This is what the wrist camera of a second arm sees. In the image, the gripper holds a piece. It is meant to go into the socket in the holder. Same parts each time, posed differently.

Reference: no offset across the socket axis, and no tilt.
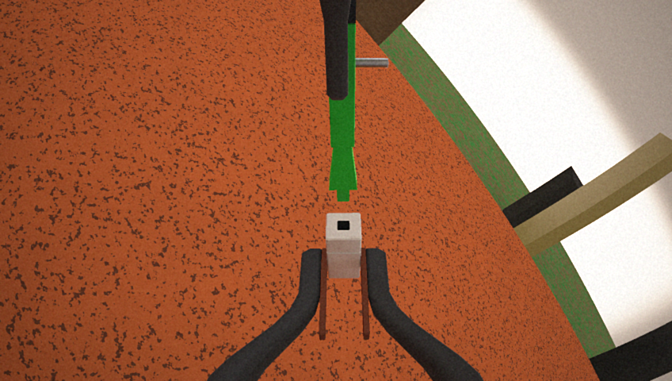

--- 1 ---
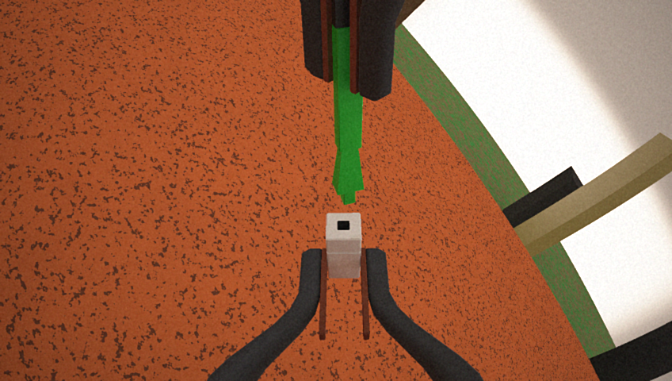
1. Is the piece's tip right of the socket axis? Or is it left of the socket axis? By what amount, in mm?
Right, 1.4 mm

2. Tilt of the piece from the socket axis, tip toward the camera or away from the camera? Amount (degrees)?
Toward, 0.7°

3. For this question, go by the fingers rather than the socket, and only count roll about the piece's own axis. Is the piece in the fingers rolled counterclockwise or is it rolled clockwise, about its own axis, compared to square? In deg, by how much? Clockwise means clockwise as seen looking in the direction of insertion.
Clockwise, 30.7°

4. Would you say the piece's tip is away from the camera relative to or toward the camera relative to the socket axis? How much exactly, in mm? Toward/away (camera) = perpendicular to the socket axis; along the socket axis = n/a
0.0 mm

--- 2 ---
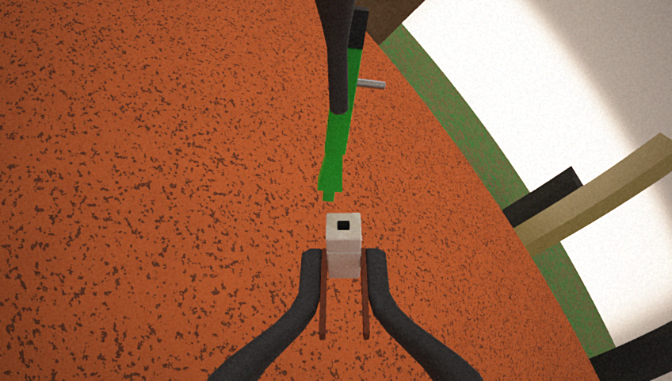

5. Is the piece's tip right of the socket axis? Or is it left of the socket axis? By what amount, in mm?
Left, 4.7 mm

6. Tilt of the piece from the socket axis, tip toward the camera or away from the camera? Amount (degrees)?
Away, 0.4°

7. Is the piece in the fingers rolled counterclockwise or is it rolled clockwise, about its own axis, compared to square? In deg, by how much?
0.0°

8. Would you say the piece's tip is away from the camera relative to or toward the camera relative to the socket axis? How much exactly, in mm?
Away, 8.6 mm

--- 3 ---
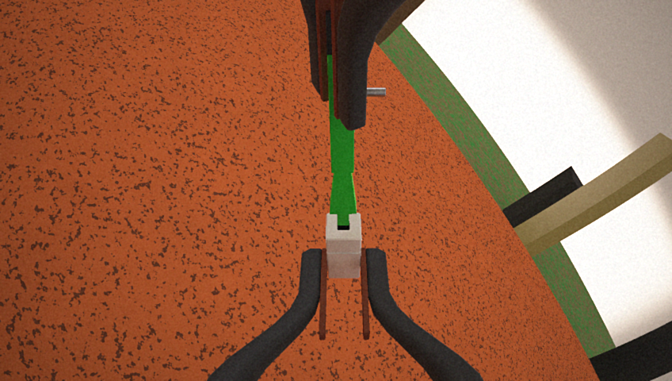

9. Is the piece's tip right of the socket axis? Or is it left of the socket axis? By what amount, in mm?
Left, 0.1 mm

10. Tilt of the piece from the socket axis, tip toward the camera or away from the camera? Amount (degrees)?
Toward, 4.3°

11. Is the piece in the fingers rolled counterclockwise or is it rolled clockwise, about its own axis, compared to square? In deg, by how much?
Clockwise, 24.9°

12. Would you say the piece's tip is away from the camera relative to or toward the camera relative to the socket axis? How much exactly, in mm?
Toward, 2.4 mm

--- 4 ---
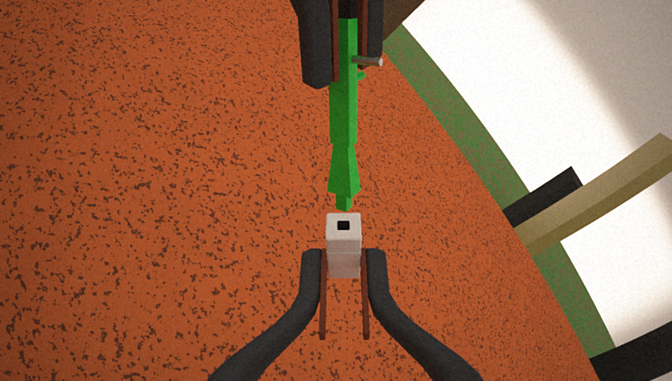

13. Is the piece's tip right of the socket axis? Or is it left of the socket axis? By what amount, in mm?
Right, 0.2 mm

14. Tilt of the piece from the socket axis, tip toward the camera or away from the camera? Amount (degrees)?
Toward, 15.3°

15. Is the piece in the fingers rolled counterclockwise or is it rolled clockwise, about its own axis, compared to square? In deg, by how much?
Counterclockwise, 15.4°

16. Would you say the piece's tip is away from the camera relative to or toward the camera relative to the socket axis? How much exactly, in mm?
Toward, 3.0 mm

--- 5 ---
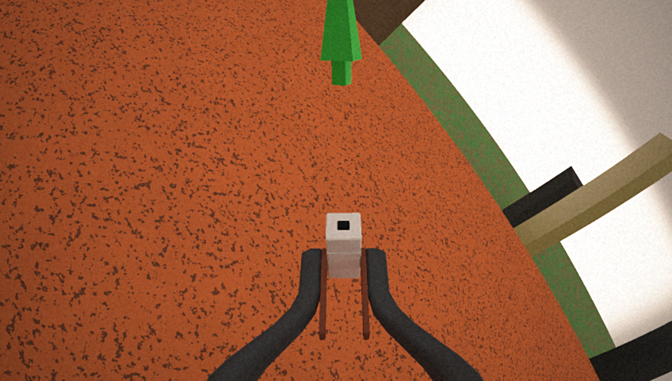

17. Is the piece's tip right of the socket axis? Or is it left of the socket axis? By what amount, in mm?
0.0 mm

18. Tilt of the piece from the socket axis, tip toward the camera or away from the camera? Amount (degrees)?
Toward, 19.0°

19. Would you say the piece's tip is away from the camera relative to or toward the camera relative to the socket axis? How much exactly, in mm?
Toward, 0.2 mm

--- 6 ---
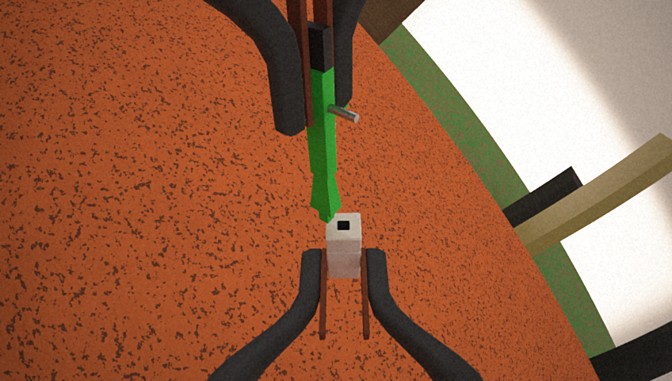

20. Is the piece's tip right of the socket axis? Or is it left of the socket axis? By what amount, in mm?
Left, 5.2 mm

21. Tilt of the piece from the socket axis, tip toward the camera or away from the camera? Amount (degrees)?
Away, 3.0°

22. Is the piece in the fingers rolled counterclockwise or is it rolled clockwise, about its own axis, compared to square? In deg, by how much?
Counterclockwise, 8.6°

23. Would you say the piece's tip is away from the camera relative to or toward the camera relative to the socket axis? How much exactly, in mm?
Away, 0.5 mm
